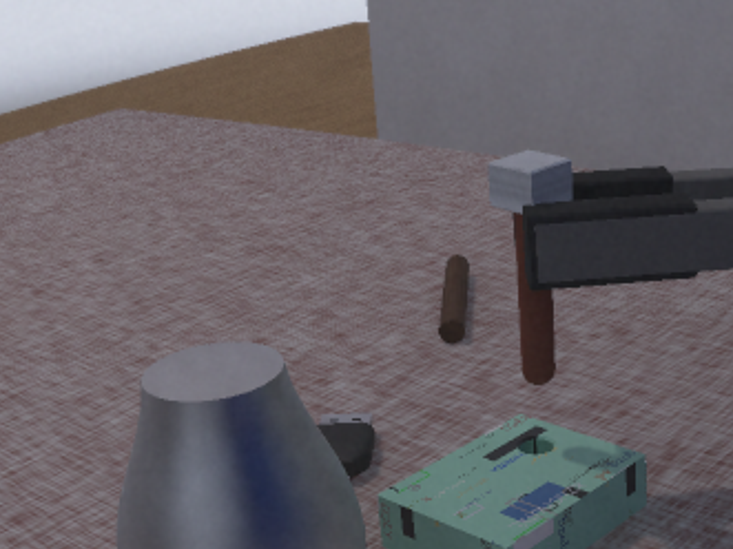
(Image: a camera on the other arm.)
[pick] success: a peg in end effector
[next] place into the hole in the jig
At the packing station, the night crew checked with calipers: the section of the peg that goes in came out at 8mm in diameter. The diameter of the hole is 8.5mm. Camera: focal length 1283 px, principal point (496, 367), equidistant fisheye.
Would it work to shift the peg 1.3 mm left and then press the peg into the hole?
Yes. It's already straight, so go ahead.
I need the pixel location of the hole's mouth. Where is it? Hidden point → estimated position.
(536, 444)
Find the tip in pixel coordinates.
(539, 383)
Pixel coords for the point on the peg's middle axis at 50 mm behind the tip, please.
(530, 181)
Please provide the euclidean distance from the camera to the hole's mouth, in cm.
31.1 cm
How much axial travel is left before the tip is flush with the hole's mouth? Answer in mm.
16.2 mm
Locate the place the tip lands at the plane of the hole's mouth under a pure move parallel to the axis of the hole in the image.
(541, 444)
